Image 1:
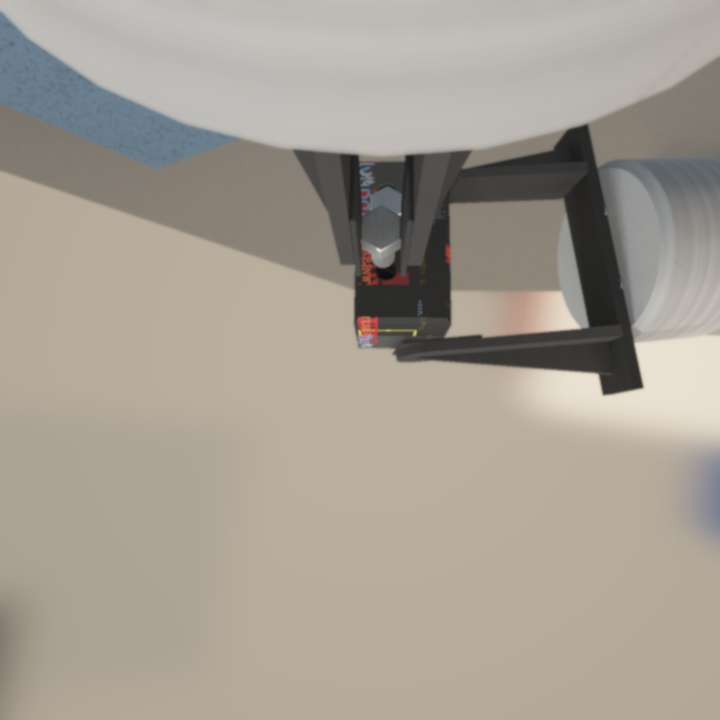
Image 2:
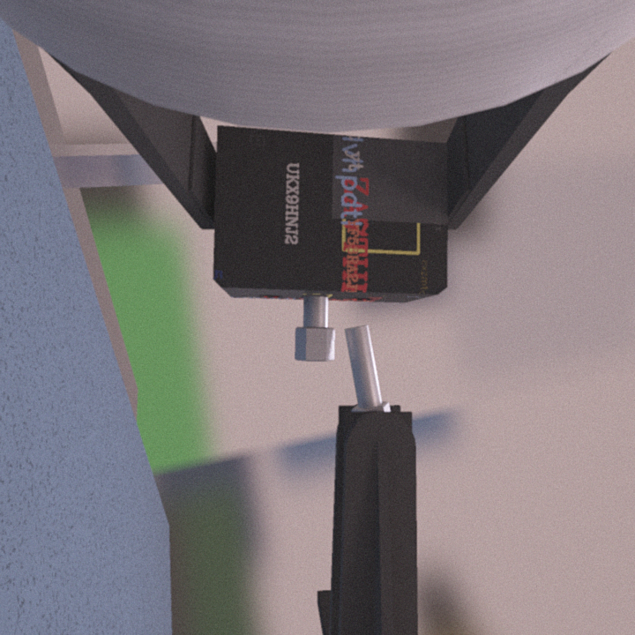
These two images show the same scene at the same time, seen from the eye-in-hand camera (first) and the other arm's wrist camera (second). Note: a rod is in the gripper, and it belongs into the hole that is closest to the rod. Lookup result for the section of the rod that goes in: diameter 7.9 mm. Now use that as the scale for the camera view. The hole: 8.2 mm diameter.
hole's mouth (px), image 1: (386, 269)
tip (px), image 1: (383, 256)
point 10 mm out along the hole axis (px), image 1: (386, 258)
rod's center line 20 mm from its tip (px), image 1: (381, 242)
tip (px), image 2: (356, 327)
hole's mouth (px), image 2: (360, 299)
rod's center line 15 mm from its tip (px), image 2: (363, 371)
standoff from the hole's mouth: 9.2 mm
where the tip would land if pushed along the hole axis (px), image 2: (356, 299)
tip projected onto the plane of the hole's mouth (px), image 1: (382, 266)
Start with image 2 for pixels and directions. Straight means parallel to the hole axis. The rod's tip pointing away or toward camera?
toward
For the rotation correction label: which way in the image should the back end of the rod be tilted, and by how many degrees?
Left, 11°
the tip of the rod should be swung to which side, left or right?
right
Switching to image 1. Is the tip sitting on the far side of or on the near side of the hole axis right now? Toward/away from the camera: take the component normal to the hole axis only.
far side
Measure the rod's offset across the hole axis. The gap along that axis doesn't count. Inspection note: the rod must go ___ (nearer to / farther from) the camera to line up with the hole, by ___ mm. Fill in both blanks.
Nearer to, 1.1 mm
